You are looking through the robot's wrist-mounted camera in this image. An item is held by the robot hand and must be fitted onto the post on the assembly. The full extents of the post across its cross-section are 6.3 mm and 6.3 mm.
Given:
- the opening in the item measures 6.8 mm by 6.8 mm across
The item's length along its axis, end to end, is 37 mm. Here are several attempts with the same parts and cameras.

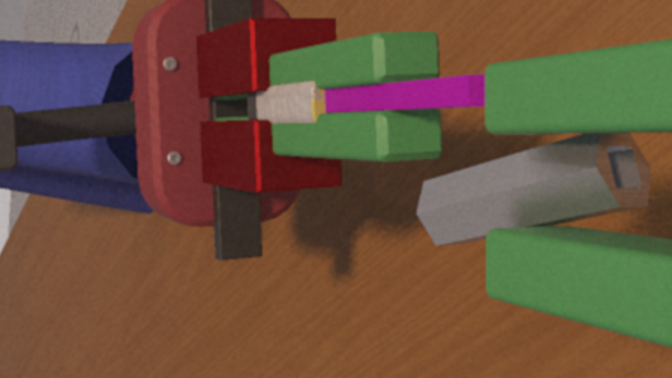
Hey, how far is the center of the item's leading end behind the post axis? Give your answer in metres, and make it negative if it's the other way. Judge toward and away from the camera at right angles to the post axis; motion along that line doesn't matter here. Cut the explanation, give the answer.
-0.0100
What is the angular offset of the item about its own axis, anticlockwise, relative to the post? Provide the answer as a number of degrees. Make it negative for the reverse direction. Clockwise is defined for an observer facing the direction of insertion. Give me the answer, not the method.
-3
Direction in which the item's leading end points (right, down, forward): [-0.48, 0.27, 0.83]

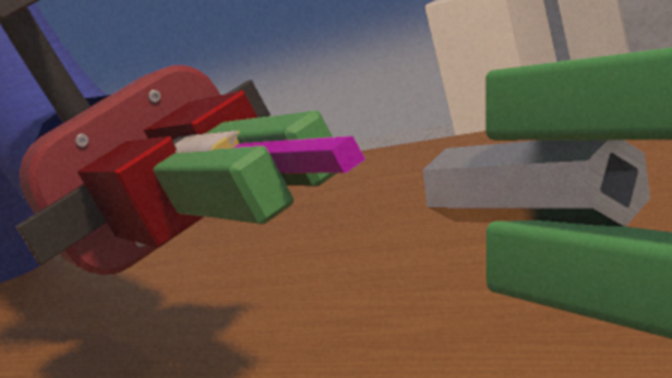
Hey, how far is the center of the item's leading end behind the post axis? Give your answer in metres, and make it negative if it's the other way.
+0.0057
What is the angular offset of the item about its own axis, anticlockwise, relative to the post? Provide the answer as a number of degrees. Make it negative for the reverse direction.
+34
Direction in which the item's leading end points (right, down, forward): [-0.39, 0.07, 0.92]

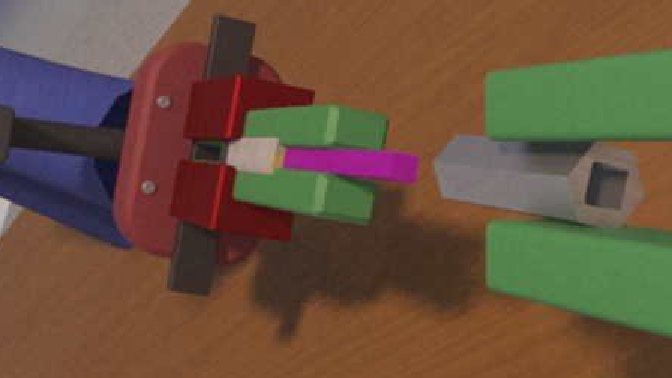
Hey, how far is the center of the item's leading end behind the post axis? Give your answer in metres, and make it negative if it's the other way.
-0.0039
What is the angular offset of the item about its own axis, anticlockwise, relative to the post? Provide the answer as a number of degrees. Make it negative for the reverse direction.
-2
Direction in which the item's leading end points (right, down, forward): [-0.23, -0.03, 0.97]

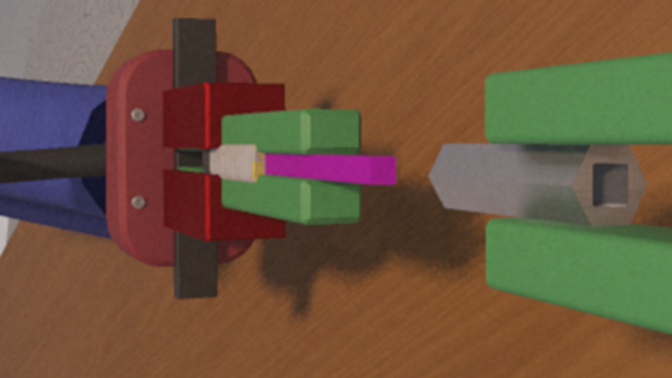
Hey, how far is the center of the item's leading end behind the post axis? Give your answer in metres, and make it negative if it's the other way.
0.0000
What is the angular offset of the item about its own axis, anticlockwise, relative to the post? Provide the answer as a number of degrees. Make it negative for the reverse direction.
0
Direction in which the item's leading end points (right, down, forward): [-0.28, 0.00, 0.96]

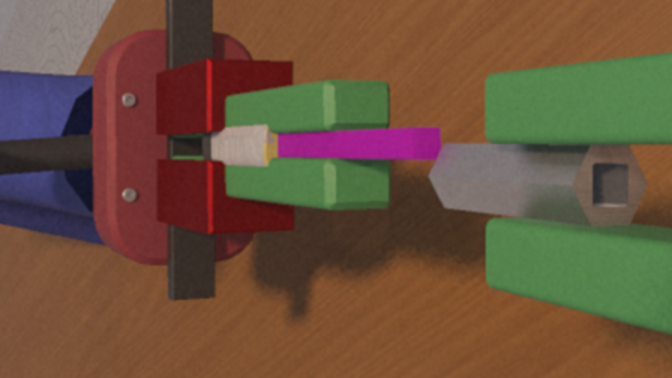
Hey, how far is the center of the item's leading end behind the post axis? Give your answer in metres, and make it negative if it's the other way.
+0.0047
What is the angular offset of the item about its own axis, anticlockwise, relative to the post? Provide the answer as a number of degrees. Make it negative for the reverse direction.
0
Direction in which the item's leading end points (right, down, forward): [-0.28, 0.00, 0.96]

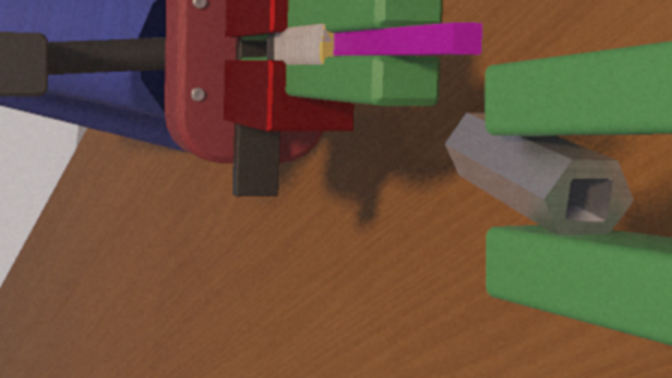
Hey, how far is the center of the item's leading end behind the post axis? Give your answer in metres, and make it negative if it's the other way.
0.0000
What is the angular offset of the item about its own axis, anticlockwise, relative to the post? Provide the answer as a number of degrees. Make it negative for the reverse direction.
0
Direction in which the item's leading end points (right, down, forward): [-0.08, -0.22, 0.97]

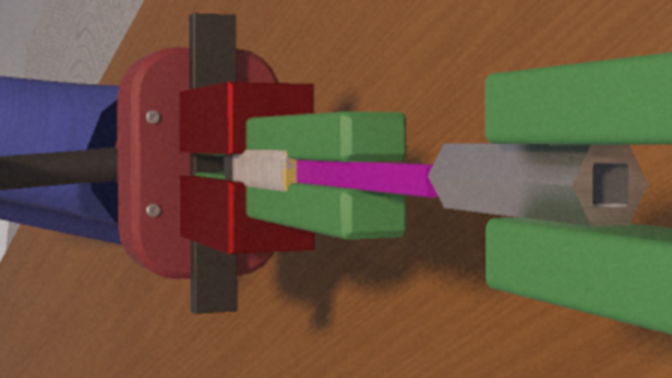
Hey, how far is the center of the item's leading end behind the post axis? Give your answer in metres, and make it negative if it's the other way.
0.0000
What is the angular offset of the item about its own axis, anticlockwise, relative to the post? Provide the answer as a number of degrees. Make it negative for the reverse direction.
0
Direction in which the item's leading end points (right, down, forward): [-0.28, 0.00, 0.96]
